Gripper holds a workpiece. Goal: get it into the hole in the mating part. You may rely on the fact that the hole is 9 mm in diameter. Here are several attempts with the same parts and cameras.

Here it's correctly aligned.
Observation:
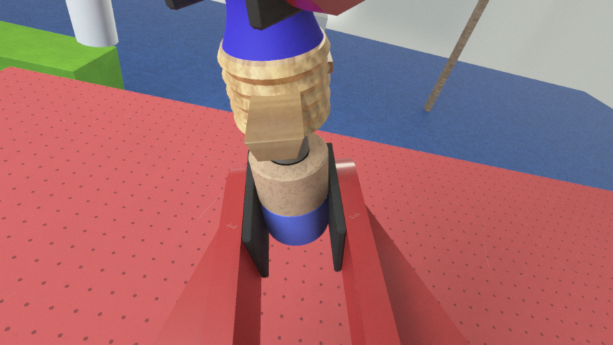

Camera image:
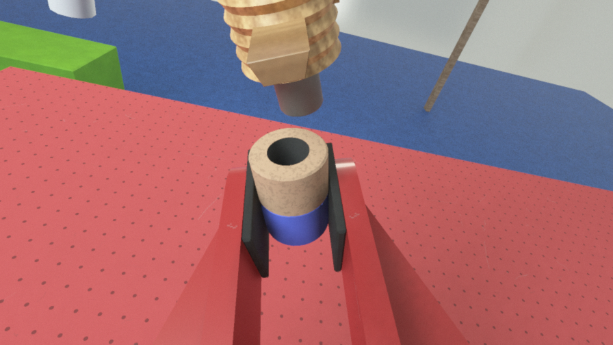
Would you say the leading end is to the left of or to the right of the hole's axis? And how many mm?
3.8 mm right
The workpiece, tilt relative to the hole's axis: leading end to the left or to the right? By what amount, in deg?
7 degrees right
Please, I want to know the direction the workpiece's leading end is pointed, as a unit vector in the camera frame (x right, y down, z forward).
[0.18, 0.69, 0.70]
